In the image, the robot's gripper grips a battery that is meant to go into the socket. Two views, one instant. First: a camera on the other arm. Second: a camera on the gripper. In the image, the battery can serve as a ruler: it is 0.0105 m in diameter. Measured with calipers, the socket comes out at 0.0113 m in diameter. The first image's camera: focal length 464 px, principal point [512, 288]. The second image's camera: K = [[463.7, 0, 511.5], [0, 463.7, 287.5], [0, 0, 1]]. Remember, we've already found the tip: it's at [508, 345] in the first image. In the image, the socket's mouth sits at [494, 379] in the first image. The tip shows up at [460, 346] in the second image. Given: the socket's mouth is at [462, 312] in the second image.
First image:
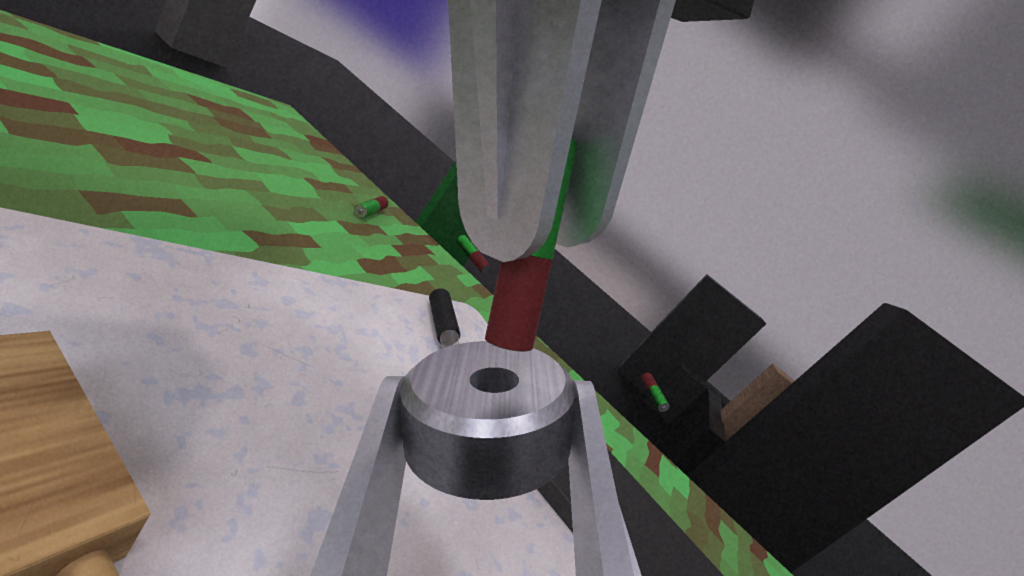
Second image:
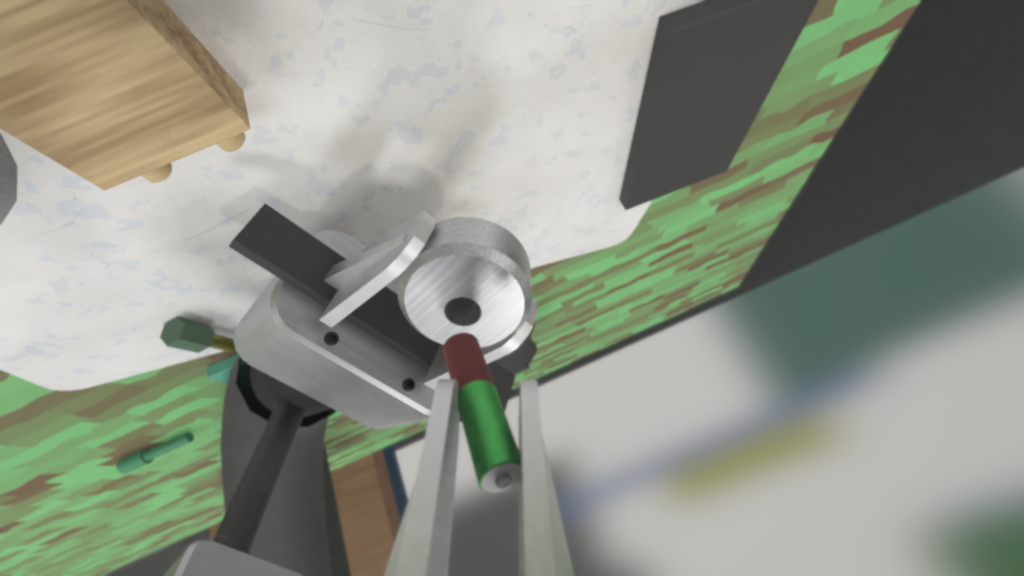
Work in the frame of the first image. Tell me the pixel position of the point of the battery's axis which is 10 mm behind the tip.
[518, 299]
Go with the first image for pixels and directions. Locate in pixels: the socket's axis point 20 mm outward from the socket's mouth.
[495, 296]
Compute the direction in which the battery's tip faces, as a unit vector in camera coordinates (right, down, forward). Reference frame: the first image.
[-0.21, 0.97, 0.09]
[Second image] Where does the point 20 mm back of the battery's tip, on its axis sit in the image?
[476, 396]
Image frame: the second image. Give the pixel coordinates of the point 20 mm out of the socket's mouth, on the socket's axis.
[456, 360]
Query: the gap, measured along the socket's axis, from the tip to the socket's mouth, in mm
10.2
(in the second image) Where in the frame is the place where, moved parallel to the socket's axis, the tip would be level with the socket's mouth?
[463, 322]
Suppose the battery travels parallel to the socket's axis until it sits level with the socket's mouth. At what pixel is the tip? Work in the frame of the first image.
[507, 386]
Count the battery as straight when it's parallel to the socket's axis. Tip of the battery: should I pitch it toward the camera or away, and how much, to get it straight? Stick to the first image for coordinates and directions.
Away, 13.4°
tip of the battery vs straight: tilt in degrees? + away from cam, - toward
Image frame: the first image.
-13.4°
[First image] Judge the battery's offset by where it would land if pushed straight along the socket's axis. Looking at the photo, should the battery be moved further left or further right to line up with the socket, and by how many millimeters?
Further left, 2.9 mm
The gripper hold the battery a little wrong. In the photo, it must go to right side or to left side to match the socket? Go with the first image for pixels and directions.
Left side
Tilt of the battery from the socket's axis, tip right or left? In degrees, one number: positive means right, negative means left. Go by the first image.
-10.7
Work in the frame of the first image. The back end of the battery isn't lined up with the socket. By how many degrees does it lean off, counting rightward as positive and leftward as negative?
+10.7°
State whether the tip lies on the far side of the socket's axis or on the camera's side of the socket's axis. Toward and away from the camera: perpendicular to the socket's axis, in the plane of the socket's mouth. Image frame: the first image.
camera's side
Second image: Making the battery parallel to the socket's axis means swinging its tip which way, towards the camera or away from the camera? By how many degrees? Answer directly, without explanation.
5.0 deg towards
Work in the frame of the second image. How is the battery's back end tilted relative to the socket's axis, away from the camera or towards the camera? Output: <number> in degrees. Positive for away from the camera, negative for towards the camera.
-5.0
